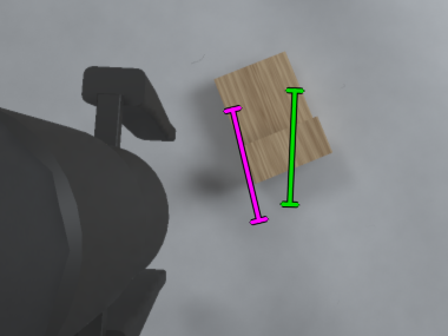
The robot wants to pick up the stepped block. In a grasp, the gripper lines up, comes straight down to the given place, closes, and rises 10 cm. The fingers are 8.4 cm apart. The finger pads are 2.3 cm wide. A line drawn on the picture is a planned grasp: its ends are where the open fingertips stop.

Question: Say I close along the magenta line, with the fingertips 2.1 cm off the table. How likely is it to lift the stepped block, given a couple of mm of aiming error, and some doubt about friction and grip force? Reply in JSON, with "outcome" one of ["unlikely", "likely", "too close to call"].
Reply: {"outcome": "likely"}
